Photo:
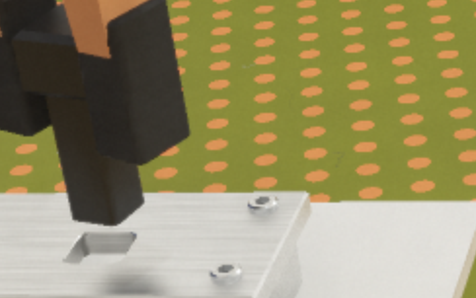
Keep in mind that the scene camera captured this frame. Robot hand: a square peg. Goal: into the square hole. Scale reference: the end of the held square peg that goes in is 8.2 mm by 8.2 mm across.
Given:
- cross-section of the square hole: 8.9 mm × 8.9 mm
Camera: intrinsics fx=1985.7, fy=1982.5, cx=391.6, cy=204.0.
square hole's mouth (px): (100, 247)
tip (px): (108, 210)
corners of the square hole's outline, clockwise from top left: (81, 232), (138, 232), (119, 263), (61, 262)
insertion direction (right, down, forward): [0.11, 0.88, 0.47]
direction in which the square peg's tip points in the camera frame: [0.11, 0.88, 0.47]
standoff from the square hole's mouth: 6.7 mm
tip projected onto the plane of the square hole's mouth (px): (117, 251)
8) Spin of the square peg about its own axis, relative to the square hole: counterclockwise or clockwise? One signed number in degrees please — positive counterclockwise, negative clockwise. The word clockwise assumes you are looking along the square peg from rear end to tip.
-15.2
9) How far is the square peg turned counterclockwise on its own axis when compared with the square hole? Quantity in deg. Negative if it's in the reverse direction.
-15.2
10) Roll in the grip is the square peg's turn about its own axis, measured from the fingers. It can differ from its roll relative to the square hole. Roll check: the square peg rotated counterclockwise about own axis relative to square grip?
yes
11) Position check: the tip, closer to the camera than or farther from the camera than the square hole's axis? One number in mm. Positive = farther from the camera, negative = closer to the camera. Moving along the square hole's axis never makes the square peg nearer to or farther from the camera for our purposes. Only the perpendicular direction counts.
-2.2
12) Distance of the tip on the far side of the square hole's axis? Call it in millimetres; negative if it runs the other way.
-2.2
